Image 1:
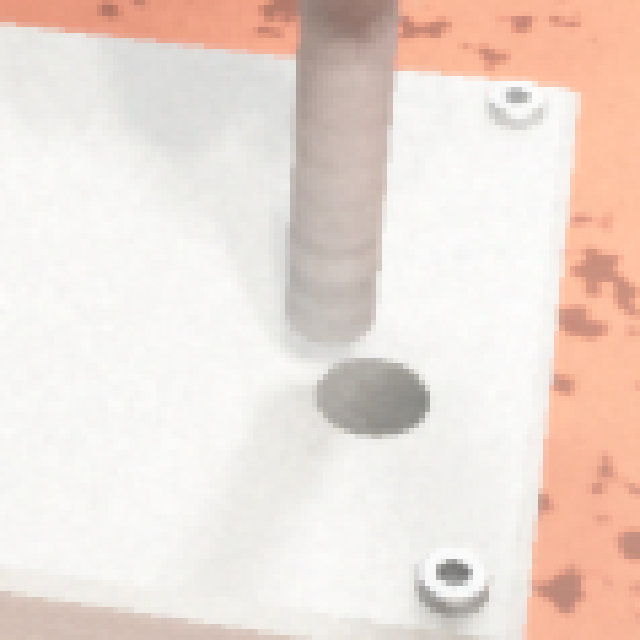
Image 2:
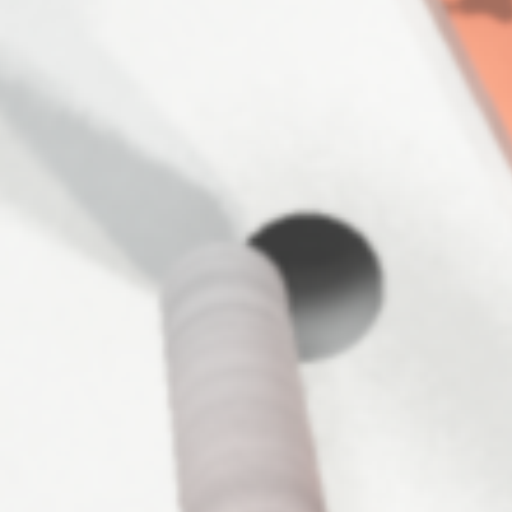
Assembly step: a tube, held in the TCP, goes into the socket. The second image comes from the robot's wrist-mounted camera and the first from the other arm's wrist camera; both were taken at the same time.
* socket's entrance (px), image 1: [372, 397]
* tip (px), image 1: [331, 310]
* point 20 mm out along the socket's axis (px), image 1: [385, 198]
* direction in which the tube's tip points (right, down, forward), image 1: [0.01, 0.77, 0.64]
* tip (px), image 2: [222, 302]
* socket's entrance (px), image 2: [307, 287]
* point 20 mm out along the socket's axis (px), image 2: [313, 395]
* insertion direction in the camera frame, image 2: [-0.02, -0.42, 0.91]
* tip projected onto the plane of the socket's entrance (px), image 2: [223, 274]
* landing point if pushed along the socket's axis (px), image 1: [328, 364]

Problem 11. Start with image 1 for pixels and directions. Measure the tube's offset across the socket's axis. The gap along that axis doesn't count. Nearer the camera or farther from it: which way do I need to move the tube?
Nearer the camera.

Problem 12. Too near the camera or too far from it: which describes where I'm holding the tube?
Too far from it.

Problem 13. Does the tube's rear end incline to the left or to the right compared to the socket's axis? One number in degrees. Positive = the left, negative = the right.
0

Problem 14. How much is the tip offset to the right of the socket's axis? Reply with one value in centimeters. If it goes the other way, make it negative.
-0.4

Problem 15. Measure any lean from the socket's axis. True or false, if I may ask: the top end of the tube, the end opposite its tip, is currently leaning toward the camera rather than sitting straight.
True

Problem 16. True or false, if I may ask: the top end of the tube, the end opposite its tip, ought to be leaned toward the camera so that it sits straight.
False
